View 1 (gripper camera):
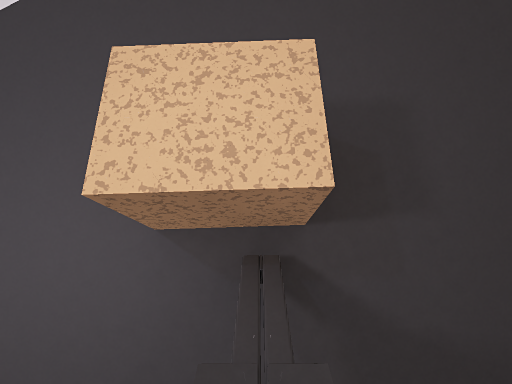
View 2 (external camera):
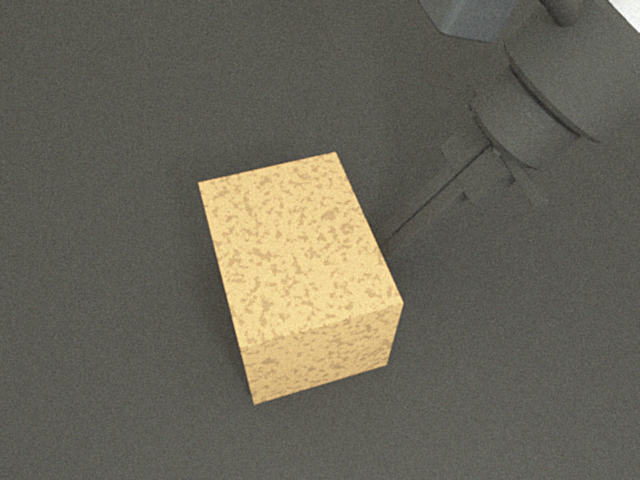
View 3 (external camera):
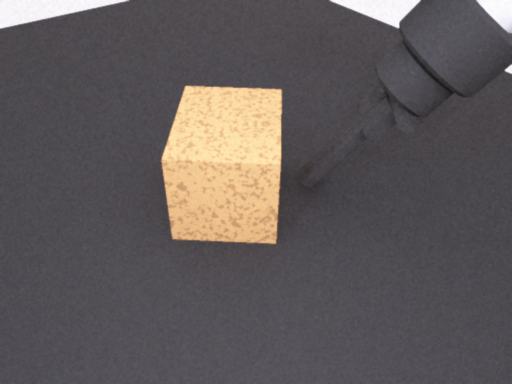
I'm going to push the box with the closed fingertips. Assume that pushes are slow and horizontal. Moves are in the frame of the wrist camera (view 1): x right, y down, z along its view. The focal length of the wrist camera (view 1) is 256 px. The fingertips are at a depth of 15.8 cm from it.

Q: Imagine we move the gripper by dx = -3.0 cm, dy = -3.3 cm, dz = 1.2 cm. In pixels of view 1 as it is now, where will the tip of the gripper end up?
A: [216, 206]

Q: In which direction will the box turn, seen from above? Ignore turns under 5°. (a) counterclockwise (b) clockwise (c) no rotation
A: b

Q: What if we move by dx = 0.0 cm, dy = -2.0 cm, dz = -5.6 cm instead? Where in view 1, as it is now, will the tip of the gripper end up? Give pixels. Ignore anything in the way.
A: [263, 249]

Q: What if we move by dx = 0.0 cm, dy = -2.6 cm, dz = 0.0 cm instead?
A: [261, 220]
